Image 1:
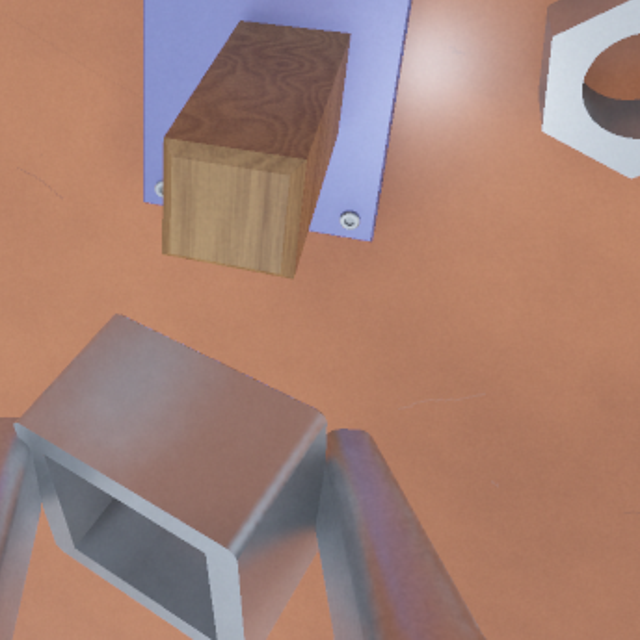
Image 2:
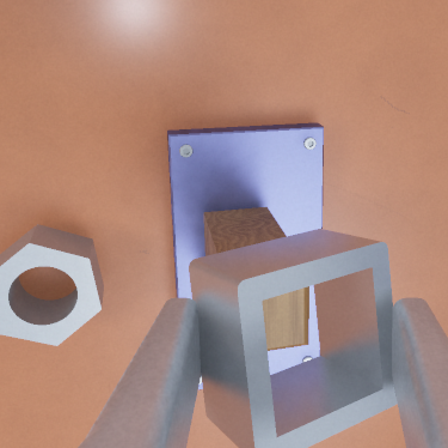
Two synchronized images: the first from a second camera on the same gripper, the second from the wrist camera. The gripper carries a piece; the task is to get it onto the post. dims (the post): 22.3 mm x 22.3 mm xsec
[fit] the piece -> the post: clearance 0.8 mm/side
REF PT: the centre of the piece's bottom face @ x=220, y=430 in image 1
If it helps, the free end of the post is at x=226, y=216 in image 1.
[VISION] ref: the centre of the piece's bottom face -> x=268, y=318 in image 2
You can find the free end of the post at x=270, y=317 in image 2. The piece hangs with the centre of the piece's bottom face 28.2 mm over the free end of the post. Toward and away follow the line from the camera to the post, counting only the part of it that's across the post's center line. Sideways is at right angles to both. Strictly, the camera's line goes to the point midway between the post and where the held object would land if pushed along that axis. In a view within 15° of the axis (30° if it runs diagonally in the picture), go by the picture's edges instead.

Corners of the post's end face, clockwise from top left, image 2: x=235, y=290, x=304, y=281, x=303, y=343, x=237, y=353
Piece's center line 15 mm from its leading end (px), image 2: x=309, y=338
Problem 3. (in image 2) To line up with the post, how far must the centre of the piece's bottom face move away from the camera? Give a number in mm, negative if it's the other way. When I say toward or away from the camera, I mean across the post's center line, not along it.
17.9
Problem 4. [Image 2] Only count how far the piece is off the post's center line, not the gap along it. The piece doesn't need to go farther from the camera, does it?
Yes, it does.
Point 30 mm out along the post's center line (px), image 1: x=172, y=337
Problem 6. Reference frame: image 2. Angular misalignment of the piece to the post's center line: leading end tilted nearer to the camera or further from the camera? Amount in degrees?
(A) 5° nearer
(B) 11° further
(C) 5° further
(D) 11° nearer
C
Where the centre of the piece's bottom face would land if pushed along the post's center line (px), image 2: x=244, y=262
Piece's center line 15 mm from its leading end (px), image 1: x=158, y=515
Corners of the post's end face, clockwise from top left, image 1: x=171, y=156, x=289, y=175, x=280, y=274, x=170, y=253
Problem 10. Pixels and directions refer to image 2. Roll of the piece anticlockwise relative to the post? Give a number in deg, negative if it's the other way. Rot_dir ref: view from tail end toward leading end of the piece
1
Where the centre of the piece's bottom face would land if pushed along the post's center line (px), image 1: x=261, y=307
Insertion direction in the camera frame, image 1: [0.31, -0.50, 0.81]
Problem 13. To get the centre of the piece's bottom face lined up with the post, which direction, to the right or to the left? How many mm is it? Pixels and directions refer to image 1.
10.5 mm left
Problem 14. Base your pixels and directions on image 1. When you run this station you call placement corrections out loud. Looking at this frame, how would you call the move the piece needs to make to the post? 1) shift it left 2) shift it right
1
